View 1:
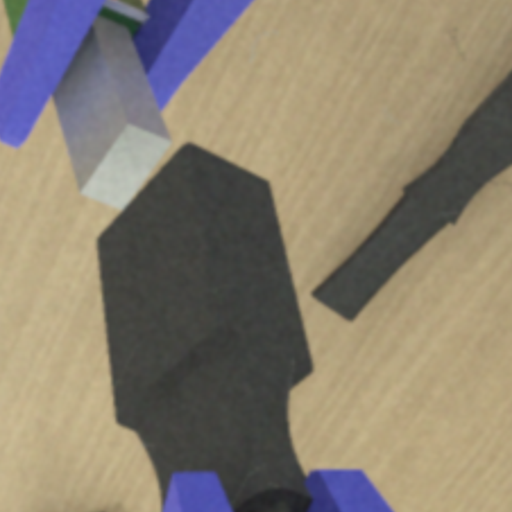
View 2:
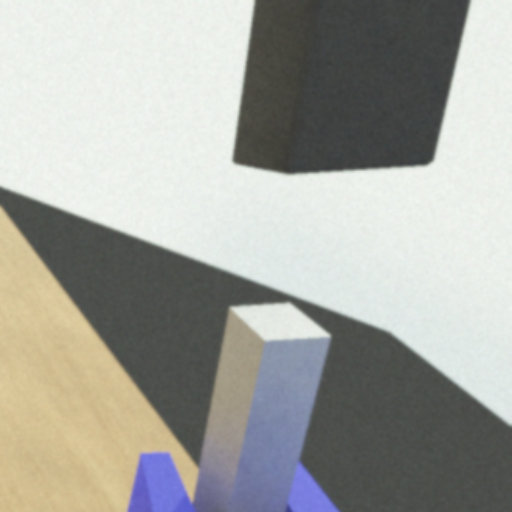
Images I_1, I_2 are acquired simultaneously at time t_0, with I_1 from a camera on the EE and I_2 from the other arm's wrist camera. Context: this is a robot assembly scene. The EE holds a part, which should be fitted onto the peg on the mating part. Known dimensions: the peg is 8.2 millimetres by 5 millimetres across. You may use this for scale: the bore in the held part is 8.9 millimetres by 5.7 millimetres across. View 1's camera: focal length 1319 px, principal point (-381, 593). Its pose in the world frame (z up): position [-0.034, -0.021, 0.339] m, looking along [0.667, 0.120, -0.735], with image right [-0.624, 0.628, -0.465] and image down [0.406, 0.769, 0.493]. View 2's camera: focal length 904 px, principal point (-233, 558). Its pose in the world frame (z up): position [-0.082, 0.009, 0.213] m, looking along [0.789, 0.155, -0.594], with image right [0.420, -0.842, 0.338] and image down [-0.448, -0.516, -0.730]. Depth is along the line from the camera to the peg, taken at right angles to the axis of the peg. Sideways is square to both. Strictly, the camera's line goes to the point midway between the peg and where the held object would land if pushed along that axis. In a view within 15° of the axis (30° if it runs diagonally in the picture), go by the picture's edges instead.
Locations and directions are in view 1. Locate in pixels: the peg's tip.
(125, 168)
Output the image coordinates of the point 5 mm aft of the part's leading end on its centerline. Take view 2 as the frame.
(337, 89)
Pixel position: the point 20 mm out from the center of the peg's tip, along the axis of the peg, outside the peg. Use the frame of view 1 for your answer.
(163, 279)
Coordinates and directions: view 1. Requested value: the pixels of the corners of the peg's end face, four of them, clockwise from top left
(128, 123), (172, 141), (122, 210), (79, 193)
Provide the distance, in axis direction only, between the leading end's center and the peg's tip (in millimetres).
13.1
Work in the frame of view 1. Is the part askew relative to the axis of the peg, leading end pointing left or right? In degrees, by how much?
6.2° right
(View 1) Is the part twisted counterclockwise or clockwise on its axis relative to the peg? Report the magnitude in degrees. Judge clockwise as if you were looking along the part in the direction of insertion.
3.5° clockwise
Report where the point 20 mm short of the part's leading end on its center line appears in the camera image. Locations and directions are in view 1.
(205, 361)
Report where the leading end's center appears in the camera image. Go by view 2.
(323, 165)
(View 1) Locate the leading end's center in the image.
(179, 211)
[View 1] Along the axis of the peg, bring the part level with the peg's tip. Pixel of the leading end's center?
(153, 141)
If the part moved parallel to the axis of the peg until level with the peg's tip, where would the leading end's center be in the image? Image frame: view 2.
(284, 336)
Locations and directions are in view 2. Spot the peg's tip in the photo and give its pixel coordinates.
(277, 321)
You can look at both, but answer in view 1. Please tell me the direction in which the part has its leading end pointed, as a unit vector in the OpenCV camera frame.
[0.14, -0.80, 0.59]
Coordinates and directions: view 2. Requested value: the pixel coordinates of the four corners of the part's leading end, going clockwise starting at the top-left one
(228, 164), (355, 155), (437, 166), (285, 176)
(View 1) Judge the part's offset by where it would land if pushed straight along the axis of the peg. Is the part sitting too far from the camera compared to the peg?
No
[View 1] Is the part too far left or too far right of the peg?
right
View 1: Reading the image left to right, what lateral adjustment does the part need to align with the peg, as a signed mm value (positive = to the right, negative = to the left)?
-3.2 mm
